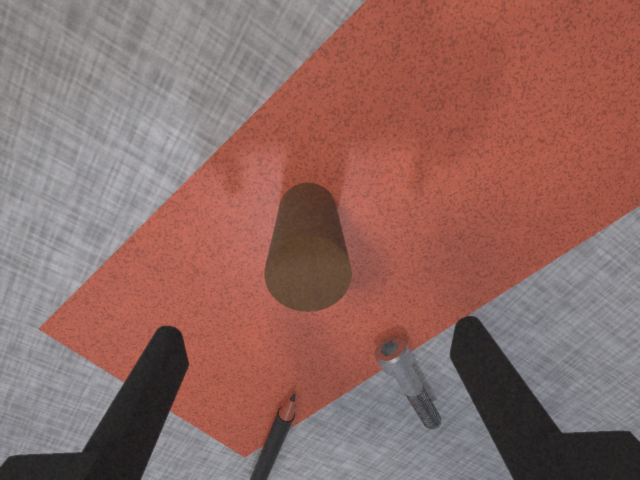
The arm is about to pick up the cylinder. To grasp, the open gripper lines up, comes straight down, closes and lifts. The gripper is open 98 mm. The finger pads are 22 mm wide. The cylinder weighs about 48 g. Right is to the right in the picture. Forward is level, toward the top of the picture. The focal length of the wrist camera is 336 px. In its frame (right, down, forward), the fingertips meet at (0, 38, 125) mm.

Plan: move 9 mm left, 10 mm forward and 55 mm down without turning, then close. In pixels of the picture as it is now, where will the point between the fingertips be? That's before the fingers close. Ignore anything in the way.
(299, 252)

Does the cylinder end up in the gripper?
Yes.

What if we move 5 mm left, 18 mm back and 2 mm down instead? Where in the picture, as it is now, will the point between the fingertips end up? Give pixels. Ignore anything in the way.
(306, 372)

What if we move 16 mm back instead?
(320, 373)

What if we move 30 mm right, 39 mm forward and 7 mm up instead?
(417, 256)

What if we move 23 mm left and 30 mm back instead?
(264, 400)

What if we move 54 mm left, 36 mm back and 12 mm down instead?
(198, 389)

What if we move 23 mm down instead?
(318, 305)

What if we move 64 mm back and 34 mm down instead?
(318, 390)

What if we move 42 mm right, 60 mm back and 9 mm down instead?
(407, 424)
